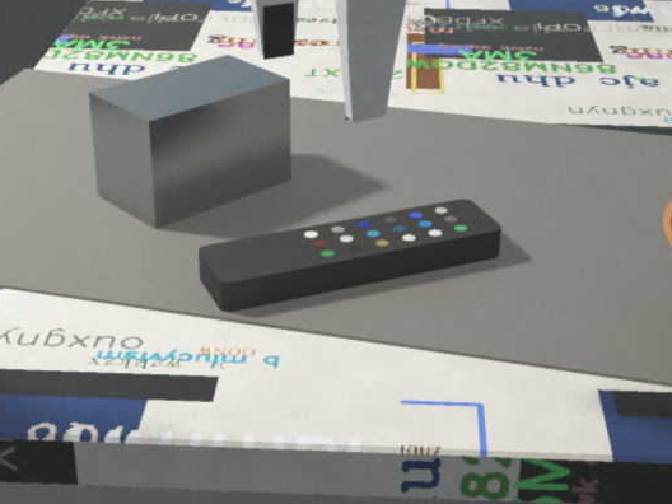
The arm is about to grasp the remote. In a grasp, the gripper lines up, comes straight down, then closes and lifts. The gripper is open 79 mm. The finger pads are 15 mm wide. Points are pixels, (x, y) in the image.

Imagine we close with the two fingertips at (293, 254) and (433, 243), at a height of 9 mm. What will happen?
A finger hits the remote on the way in.
